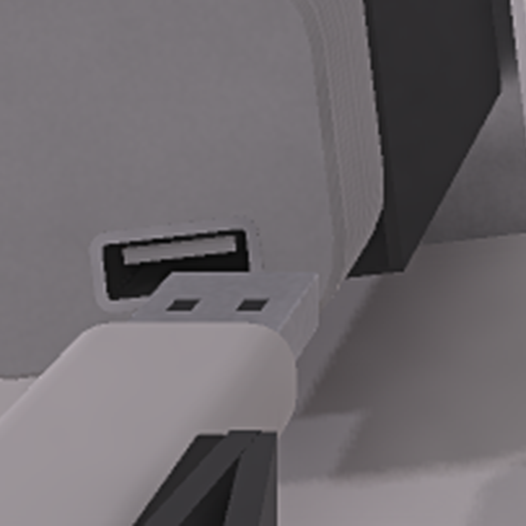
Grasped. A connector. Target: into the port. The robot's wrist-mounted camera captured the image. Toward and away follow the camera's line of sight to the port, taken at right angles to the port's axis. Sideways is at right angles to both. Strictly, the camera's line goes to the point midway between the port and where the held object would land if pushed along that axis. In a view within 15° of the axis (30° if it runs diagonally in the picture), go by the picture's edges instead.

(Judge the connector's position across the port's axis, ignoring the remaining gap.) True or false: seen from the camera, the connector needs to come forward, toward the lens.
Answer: False
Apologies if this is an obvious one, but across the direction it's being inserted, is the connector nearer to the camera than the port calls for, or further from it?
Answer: nearer
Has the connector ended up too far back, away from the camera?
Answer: No
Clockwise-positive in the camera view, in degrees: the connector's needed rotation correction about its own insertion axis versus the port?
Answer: -7°
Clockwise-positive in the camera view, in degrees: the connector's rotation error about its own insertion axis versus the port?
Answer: 7°
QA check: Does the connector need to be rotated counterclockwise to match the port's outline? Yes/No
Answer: Yes
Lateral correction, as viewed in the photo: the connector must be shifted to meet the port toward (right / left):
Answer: Left
